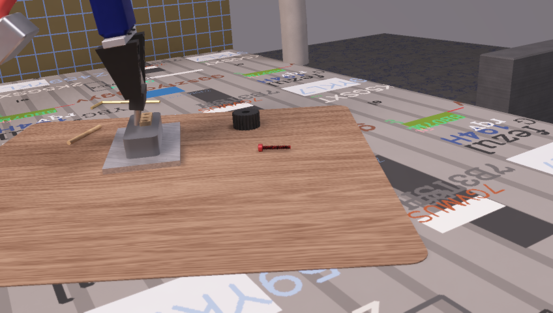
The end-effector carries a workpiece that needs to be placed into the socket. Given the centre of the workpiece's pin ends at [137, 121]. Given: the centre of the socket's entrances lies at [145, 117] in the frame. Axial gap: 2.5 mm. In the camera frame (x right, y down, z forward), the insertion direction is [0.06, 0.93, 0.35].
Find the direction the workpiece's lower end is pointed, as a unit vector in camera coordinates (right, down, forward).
[-0.11, 0.93, 0.34]

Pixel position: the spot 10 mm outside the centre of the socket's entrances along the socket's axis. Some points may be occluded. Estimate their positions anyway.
[144, 107]

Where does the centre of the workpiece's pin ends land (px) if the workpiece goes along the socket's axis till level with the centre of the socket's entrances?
[138, 123]

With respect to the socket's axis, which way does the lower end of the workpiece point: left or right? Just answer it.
left

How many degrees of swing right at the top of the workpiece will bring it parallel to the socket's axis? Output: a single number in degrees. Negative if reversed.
-9

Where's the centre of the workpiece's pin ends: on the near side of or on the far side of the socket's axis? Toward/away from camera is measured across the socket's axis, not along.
near side

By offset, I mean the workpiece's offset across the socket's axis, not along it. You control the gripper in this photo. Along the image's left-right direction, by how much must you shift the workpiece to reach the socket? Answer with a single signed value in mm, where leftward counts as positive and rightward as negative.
-8.5 mm

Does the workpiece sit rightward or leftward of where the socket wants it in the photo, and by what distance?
Leftward, 8.5 mm

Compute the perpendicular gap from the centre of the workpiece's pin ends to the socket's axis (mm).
22.8 mm
